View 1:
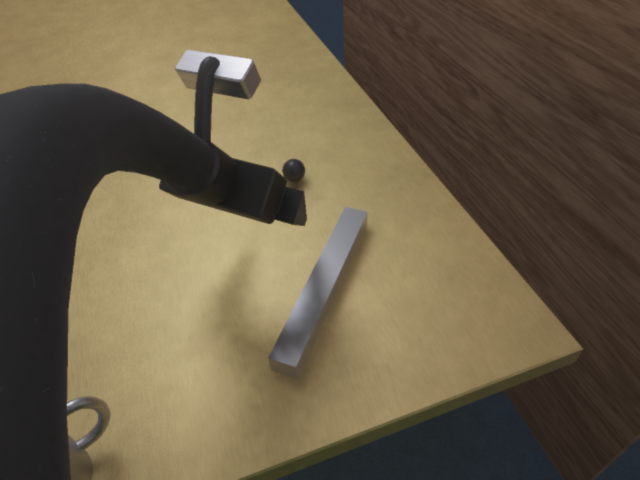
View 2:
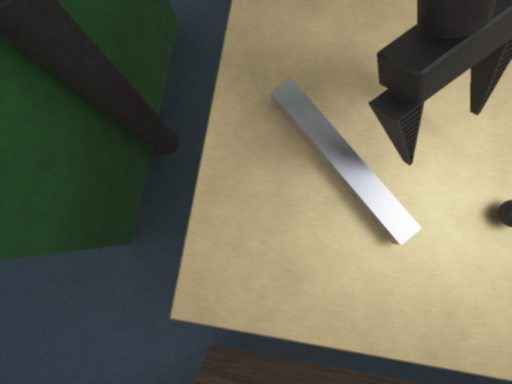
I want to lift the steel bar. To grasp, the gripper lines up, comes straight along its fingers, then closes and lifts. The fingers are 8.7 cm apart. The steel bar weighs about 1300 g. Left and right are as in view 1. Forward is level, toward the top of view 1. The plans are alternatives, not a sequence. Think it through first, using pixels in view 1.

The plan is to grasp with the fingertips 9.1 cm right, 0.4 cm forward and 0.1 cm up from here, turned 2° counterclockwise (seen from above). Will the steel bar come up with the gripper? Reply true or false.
Open fingertips: (313, 198) and (383, 214)
Their height above the table: 5.4 cm
Way in: clear.
Between the pads: nothing. They close 3.3 cm short of it.
Answer: false

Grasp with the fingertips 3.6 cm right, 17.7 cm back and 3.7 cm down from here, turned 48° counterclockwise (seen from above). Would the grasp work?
Open fingertips: (256, 381) and (339, 347)
Their height above the table: 1.6 cm
Way in: clear.
The fingers overlap it by 1.1 cm from their tips.
They meet a corner or a slope.
That's too steep for friction to hold.
Answer: No.
